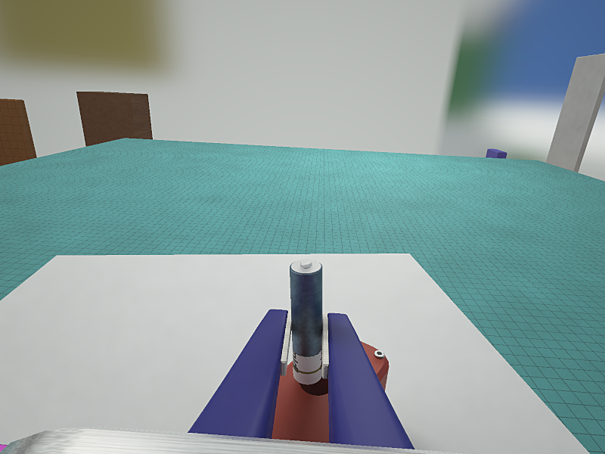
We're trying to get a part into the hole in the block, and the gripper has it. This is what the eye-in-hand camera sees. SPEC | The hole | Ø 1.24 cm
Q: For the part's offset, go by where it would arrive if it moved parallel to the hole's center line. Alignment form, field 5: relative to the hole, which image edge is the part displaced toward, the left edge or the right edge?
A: Left edge

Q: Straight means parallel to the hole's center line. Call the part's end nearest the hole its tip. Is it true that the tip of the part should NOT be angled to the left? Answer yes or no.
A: no
